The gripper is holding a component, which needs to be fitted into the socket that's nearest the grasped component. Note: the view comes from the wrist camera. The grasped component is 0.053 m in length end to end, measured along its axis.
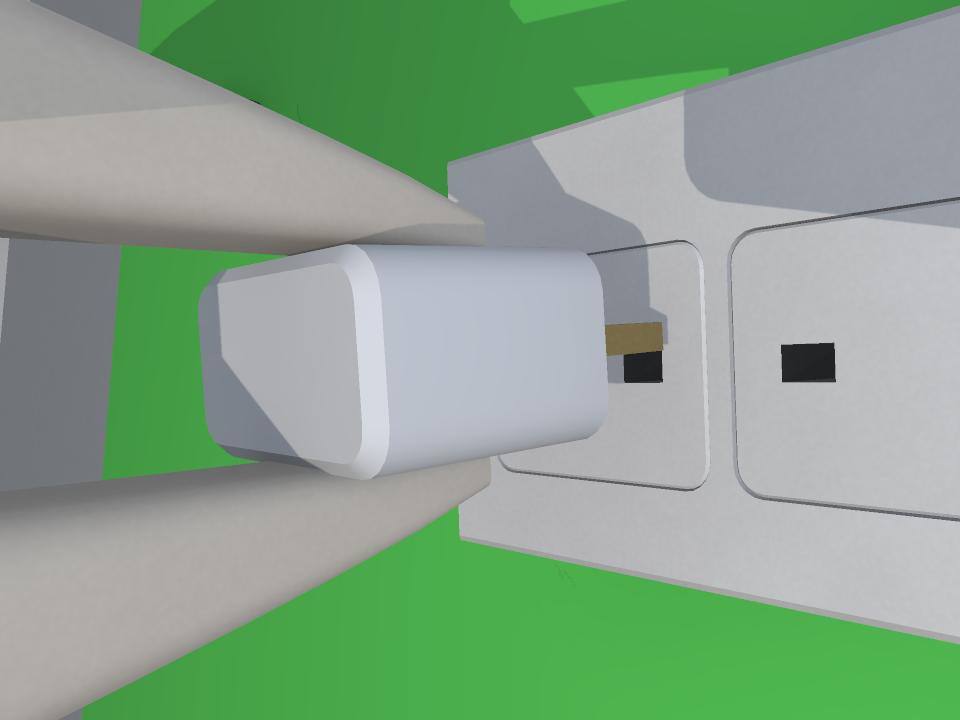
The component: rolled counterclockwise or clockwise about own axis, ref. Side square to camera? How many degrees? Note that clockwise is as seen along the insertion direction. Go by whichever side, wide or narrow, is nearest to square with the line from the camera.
Clockwise, 1.8 degrees
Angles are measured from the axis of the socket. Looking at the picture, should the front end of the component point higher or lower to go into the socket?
lower
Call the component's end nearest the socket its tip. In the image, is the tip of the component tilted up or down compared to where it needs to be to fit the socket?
up
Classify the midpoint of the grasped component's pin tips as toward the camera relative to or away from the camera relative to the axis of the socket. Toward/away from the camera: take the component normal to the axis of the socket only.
Toward
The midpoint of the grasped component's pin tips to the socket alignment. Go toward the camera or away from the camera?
Away
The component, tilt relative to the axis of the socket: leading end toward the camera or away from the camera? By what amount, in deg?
Toward, 1.2 degrees
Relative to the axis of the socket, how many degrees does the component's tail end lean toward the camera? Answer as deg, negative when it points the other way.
-1.2
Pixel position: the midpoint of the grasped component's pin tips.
(590, 338)
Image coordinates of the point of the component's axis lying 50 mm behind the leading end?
(292, 362)
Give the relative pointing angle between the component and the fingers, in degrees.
3.4 degrees
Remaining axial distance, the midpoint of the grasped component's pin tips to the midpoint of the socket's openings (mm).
2 mm
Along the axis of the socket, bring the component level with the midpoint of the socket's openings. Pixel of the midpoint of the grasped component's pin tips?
(601, 338)
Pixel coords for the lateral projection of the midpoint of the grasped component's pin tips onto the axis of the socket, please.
(576, 368)
